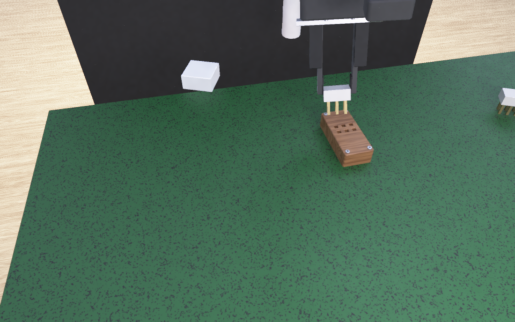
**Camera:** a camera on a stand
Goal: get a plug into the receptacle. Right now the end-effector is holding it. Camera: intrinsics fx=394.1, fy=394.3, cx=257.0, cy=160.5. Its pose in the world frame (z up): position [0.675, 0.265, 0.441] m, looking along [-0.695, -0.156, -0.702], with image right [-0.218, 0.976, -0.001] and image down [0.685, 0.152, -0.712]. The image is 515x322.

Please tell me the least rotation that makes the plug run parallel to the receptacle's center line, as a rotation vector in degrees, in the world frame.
[-10, 18, 0]
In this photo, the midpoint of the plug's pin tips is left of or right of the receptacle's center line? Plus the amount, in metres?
0.016 m left
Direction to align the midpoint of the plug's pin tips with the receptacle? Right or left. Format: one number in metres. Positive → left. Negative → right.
-0.016
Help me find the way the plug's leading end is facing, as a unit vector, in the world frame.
[0.31, 0.17, -0.94]
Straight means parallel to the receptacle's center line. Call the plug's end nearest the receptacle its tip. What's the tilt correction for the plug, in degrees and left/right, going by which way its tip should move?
11° left
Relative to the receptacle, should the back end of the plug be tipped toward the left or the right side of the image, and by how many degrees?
Toward the right side, 11 degrees
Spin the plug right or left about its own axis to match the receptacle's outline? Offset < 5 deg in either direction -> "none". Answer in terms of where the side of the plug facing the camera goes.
Right
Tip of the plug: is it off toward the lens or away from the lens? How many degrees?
Toward the lens, 18°
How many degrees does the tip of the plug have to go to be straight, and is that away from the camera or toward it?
18°, away from the camera
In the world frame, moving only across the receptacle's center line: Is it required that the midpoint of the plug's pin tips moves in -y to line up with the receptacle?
No
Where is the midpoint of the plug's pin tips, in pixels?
[336, 112]
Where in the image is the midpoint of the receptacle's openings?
[345, 127]
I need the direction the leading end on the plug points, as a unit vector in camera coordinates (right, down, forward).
[0.10, 0.90, 0.42]
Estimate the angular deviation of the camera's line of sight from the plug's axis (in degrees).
71
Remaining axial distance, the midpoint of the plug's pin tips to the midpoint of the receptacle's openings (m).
0.026 m
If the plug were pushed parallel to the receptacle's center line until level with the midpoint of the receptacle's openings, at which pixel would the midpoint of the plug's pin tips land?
[334, 126]
